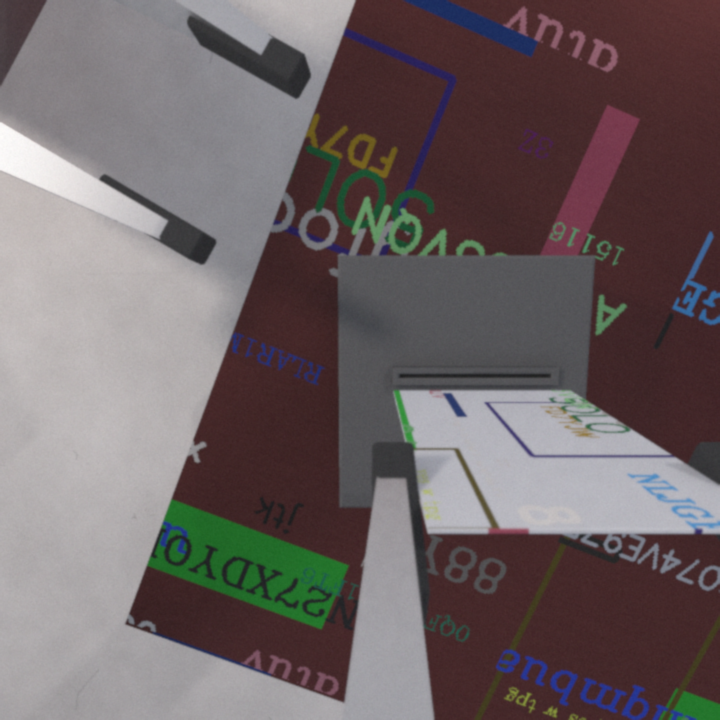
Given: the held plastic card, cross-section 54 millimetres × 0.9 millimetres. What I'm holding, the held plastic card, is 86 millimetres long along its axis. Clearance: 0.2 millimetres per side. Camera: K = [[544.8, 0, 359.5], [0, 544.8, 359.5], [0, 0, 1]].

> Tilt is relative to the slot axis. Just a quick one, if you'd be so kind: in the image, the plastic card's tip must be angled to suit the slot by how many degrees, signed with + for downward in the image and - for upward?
+1.8°
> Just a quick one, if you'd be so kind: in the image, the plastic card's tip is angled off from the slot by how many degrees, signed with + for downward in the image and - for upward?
-1.8°
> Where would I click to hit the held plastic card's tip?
x=481, y=392
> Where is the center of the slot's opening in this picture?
x=475, y=376
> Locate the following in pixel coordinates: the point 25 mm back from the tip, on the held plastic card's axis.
x=503, y=415
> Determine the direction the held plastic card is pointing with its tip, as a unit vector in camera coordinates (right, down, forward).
[0.00, -0.19, 0.98]
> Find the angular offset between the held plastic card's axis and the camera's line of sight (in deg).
18.8
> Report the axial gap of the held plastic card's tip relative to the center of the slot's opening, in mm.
28.9
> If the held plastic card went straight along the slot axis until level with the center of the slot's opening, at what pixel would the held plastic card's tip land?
x=464, y=374
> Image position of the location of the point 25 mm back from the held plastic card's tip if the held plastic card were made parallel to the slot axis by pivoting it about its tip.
x=503, y=412
